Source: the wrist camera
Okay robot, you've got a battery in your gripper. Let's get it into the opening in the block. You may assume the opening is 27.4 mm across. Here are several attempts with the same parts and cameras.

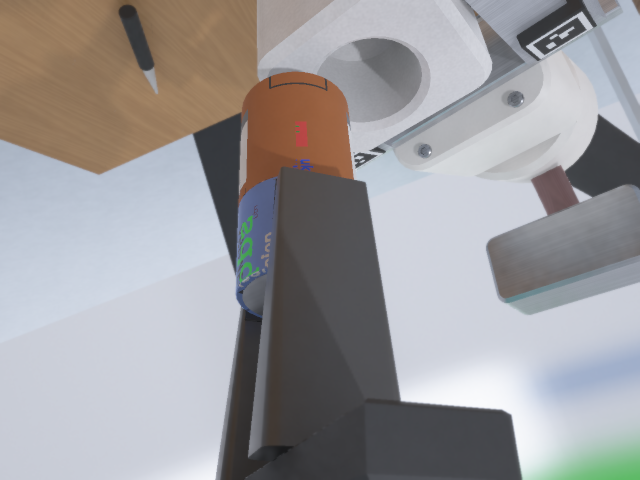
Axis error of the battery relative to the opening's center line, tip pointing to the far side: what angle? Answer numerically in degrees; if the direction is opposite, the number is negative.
1
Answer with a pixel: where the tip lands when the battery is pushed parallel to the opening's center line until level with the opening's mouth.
[294, 94]

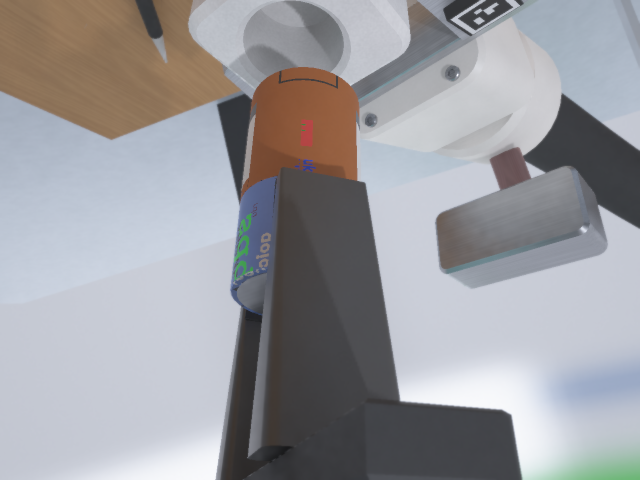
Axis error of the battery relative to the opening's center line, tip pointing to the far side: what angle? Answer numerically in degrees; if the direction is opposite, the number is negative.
0
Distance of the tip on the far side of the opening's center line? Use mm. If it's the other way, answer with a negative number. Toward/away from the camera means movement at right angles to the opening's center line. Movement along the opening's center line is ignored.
-3.0
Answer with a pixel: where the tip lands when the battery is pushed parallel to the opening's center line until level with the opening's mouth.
[308, 42]

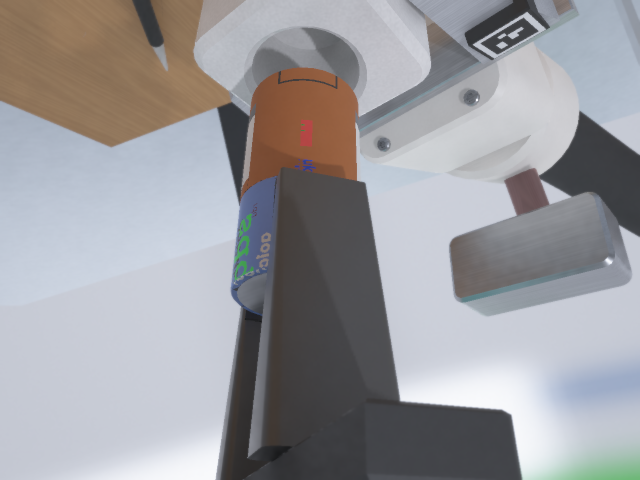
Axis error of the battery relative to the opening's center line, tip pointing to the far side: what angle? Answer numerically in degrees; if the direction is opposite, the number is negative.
0
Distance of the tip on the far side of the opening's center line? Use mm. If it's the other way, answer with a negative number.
0.0
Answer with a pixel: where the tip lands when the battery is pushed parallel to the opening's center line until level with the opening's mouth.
[306, 78]

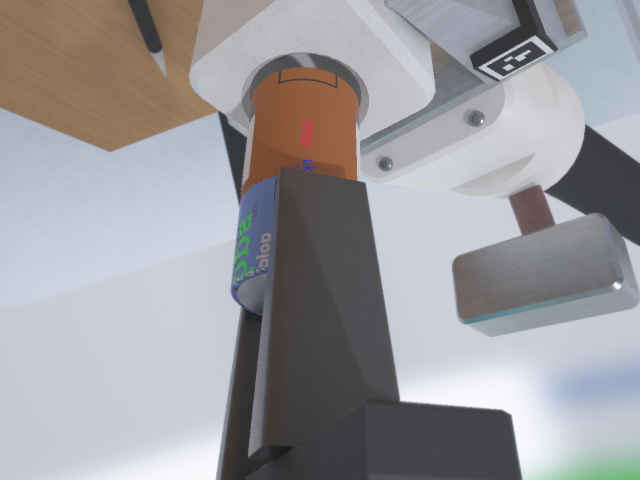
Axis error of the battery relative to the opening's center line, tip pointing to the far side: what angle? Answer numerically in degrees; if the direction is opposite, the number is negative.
0
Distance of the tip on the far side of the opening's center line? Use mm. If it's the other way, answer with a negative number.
0.0
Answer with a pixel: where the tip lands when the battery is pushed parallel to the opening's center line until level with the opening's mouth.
[305, 103]

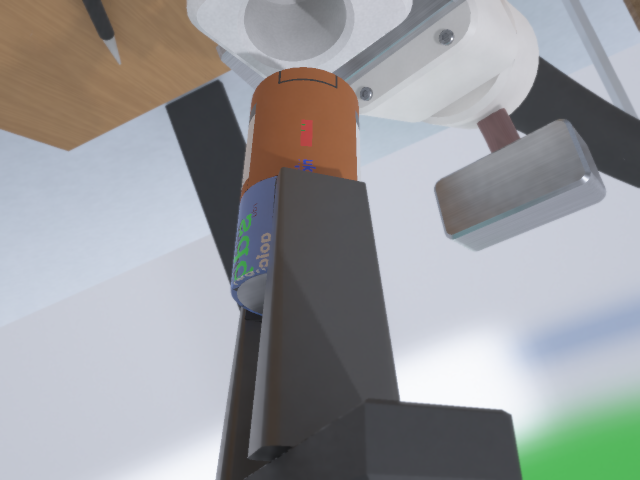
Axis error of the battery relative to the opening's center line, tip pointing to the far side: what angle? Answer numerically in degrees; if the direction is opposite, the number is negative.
2
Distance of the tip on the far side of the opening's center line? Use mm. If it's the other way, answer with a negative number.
2.0
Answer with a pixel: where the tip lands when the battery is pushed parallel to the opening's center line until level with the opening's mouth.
[294, 32]

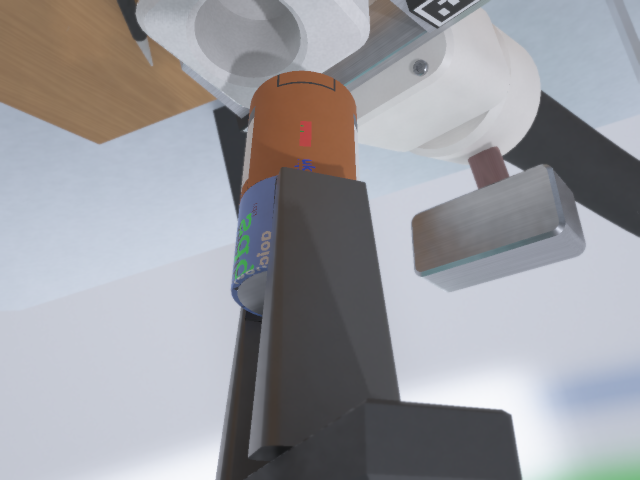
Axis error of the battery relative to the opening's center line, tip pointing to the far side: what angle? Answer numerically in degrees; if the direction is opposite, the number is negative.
1
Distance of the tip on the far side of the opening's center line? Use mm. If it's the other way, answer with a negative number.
2.2
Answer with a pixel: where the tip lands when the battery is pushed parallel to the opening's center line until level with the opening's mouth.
[305, 55]

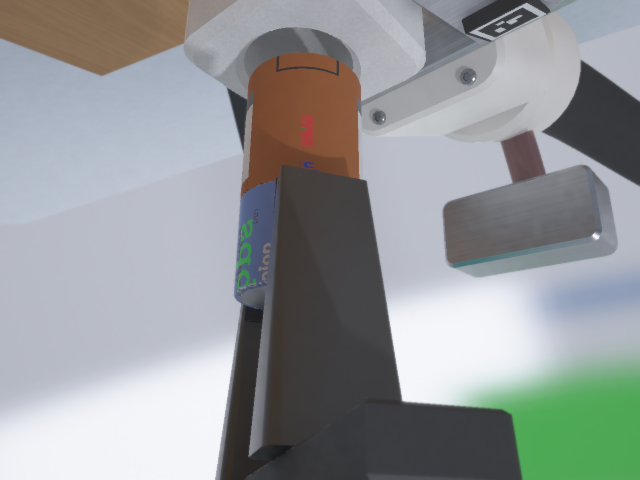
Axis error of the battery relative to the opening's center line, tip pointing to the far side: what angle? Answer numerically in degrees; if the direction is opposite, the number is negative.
0
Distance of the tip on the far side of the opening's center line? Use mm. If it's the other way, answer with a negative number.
-6.2
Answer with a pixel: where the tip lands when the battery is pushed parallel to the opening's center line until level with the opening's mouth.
[305, 56]

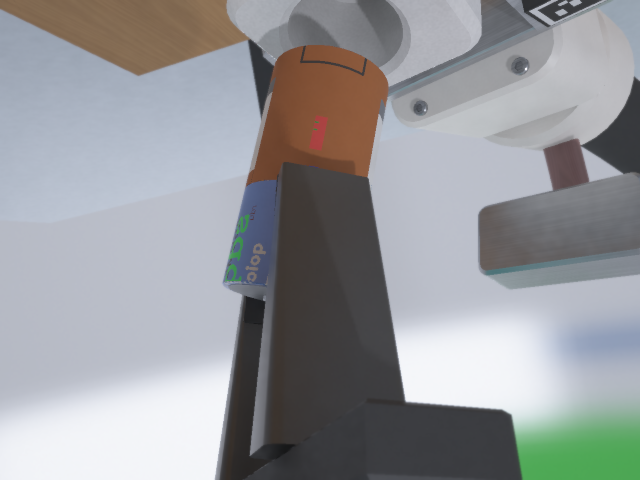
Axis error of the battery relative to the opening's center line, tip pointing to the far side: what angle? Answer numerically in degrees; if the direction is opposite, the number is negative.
-9
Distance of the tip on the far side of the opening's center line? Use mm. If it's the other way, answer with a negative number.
-1.1
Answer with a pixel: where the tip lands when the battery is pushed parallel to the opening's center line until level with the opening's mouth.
[335, 36]
